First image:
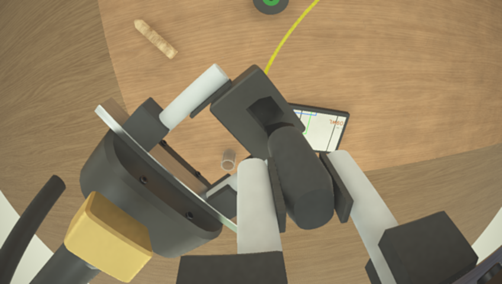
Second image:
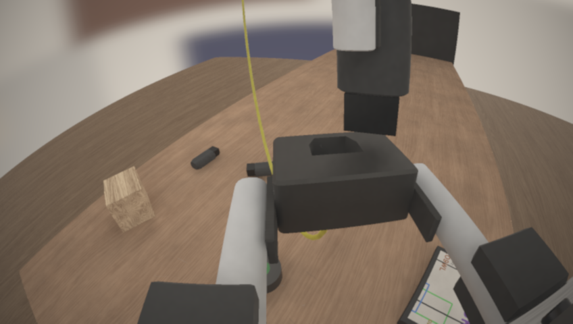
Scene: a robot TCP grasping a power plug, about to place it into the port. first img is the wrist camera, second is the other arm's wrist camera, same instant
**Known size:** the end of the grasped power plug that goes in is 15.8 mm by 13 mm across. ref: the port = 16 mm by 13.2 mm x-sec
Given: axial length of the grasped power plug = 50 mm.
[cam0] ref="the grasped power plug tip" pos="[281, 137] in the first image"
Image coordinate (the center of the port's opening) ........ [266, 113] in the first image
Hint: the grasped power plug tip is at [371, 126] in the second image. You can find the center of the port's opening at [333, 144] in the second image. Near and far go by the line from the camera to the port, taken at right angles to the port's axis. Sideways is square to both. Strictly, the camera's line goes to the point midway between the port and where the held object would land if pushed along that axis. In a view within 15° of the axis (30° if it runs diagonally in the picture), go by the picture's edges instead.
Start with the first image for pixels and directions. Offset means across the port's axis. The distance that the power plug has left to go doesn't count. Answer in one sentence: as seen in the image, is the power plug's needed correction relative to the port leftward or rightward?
Its needed correction is leftward.
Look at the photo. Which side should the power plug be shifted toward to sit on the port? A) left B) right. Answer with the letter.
A
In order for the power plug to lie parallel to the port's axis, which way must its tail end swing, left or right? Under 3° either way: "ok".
ok
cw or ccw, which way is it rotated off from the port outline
cw
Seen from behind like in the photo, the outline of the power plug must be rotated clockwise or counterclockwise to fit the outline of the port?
counterclockwise
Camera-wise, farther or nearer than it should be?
Farther
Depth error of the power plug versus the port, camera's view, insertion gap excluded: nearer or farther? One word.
farther
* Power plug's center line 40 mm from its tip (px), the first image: [306, 190]
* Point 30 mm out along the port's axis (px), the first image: [280, 140]
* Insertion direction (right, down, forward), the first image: [-0.09, -0.44, 0.89]
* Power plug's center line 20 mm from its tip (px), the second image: [373, 63]
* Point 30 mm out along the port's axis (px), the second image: [333, 49]
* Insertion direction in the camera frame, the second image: [0.07, 0.88, 0.46]
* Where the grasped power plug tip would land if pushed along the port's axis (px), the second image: [369, 143]
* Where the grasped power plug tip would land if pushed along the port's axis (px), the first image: [278, 131]
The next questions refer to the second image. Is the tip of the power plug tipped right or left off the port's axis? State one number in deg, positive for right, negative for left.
0
